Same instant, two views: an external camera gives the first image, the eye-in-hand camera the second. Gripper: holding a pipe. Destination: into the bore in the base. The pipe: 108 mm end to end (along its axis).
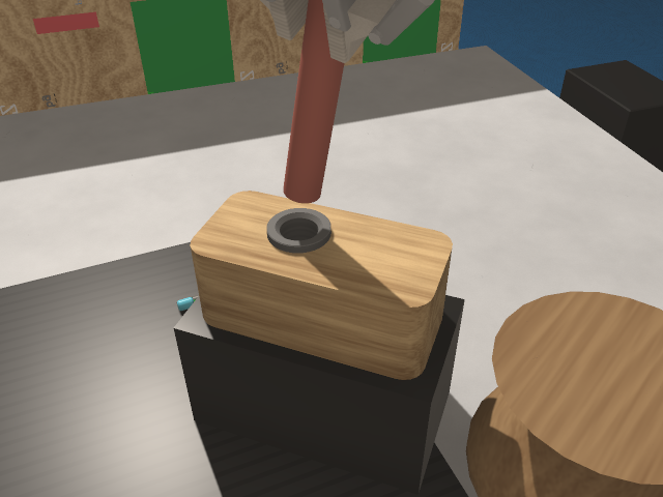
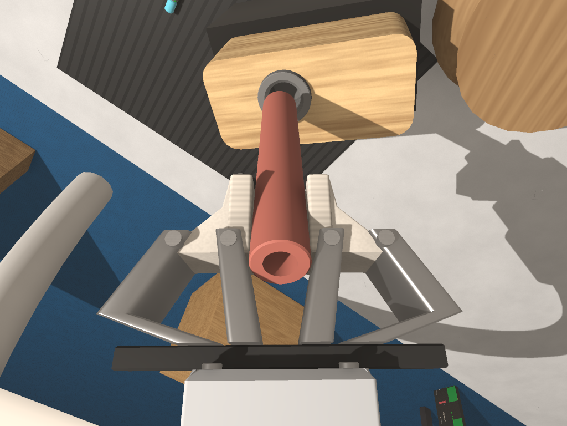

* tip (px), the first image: (302, 191)
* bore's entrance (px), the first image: (298, 226)
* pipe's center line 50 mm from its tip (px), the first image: (318, 89)
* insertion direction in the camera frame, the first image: [0.00, 0.78, 0.62]
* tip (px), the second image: (279, 107)
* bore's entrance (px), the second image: (283, 99)
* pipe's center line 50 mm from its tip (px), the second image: (279, 156)
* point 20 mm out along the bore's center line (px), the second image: (278, 116)
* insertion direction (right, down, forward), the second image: [0.15, -0.65, 0.75]
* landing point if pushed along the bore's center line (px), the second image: (284, 94)
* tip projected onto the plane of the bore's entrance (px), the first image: (303, 222)
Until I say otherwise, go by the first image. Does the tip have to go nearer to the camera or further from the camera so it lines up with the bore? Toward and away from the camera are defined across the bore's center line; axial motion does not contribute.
nearer
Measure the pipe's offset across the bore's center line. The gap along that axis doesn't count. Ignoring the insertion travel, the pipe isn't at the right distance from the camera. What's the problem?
It's too far from the camera.
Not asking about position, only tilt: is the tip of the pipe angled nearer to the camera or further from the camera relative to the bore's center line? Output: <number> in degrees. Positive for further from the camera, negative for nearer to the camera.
3
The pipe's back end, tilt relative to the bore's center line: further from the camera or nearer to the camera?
nearer
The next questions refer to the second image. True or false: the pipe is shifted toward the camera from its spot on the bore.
True
